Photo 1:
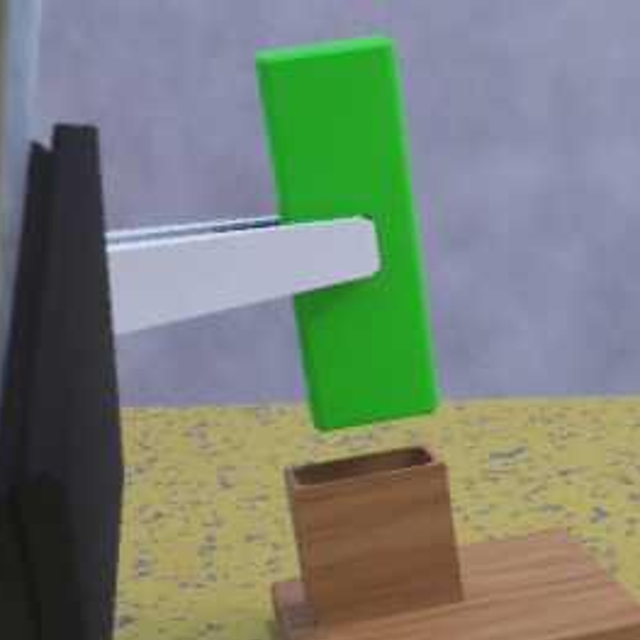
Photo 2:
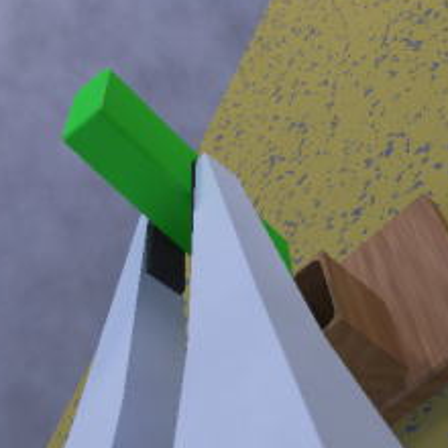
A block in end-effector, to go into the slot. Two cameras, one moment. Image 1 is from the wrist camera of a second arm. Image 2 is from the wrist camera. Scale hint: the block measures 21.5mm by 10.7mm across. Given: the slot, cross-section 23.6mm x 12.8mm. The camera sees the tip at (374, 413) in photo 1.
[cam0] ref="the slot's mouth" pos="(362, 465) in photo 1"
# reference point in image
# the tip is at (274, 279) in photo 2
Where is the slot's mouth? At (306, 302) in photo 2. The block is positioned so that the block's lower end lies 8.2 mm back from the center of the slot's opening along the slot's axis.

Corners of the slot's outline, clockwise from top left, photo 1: (290, 469), (421, 445), (436, 462), (300, 487)
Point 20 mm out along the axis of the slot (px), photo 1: (345, 352)
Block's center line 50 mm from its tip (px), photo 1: (332, 117)
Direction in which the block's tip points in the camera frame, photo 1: [0.12, 0.90, 0.41]
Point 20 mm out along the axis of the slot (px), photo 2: (246, 255)
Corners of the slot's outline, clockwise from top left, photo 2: (279, 287), (318, 255), (337, 318), (293, 351)
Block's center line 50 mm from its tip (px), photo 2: (122, 137)
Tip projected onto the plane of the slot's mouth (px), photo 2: (298, 297)
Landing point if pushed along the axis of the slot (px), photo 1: (381, 459)
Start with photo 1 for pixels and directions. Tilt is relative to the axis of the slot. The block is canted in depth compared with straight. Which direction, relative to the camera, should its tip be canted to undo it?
Toward the camera
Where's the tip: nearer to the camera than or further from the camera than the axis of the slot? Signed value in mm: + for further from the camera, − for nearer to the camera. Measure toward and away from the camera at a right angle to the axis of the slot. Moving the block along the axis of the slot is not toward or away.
2.3
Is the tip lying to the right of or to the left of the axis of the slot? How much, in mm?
Right, 3.3 mm
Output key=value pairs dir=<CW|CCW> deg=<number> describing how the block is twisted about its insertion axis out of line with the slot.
dir=CW deg=2.5
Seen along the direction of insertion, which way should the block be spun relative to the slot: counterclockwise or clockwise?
It should be spun counterclockwise.
